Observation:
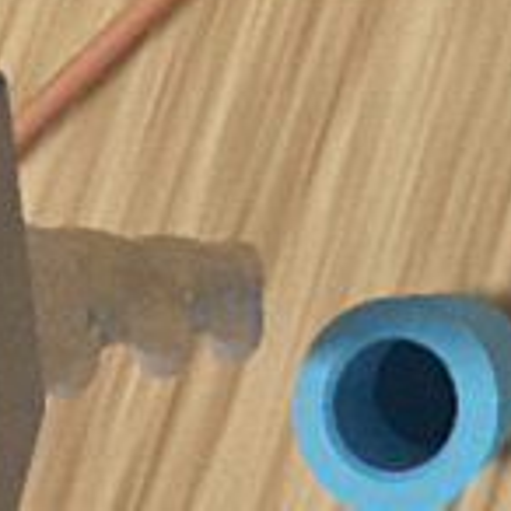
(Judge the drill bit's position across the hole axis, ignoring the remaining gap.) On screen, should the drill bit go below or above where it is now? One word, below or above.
below
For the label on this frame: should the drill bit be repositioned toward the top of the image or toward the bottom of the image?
Bottom
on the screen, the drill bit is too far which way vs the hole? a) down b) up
b
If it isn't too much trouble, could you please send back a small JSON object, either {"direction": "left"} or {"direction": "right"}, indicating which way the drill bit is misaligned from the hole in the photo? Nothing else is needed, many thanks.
{"direction": "left"}
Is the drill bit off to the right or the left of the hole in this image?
The left
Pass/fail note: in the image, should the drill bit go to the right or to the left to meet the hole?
To the right
